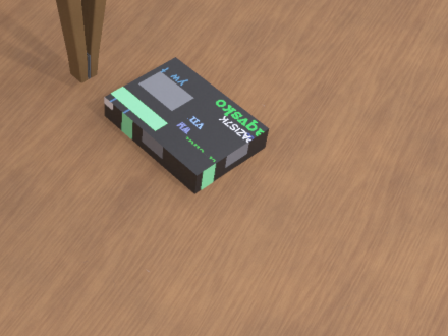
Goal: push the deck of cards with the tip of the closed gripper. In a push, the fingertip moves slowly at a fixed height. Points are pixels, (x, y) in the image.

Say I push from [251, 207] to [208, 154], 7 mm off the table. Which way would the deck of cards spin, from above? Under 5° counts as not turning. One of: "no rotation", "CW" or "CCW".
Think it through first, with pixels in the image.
In the image, it goes mostly up.
The center of mass is at [184, 122].
The push's line passes through the center of mass.
Pushing up, through the center of mass, slides it with almost no turn.
Answer: no rotation
